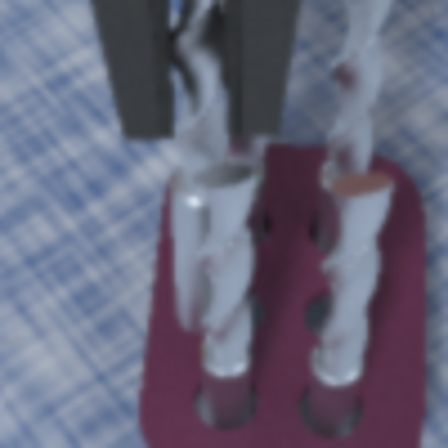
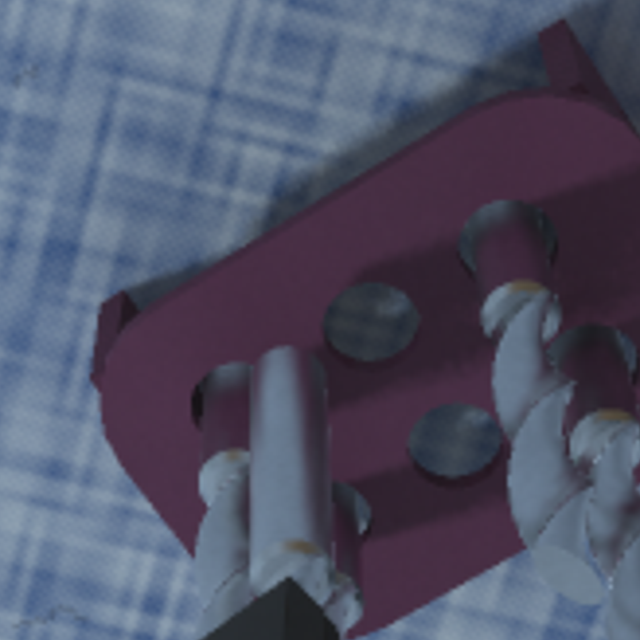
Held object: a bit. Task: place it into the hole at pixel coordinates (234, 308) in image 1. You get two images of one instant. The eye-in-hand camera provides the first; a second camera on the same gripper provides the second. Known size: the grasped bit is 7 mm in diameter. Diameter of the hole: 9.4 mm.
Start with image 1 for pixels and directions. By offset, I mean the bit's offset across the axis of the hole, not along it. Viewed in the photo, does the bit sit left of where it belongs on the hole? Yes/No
Yes
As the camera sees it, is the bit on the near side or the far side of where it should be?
the near side
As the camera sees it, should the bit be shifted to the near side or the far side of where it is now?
the far side
